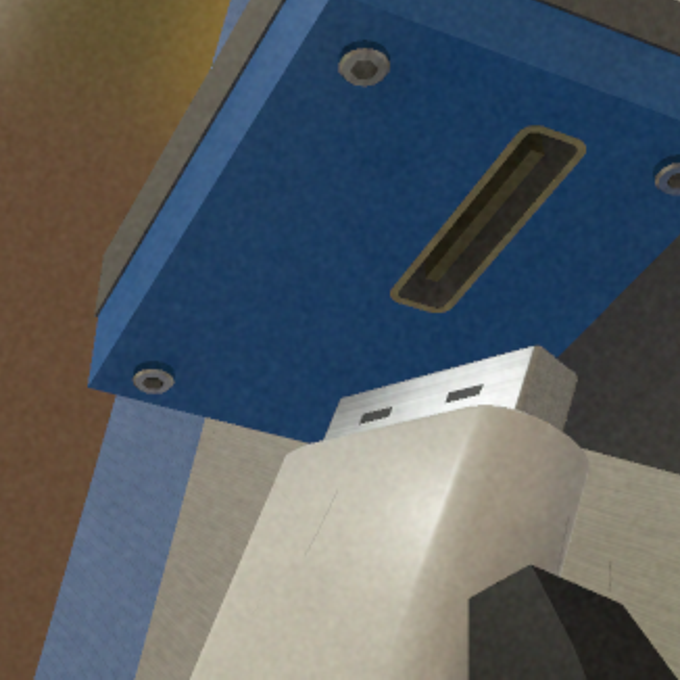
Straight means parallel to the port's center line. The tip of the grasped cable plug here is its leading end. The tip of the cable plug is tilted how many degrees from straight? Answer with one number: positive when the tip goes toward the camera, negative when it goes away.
+4°

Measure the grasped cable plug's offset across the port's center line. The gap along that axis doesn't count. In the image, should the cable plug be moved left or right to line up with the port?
Right

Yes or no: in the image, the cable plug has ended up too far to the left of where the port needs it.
Yes

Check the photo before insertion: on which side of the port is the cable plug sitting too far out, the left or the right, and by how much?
The left, 4.2 mm

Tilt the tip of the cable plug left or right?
Left

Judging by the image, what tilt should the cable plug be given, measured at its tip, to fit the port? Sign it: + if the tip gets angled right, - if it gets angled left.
-22°

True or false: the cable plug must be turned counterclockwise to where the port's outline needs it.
True

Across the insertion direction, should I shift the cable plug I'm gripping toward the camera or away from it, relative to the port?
I should shift it away from the camera.

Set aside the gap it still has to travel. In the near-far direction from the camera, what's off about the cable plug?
It's too near the camera.
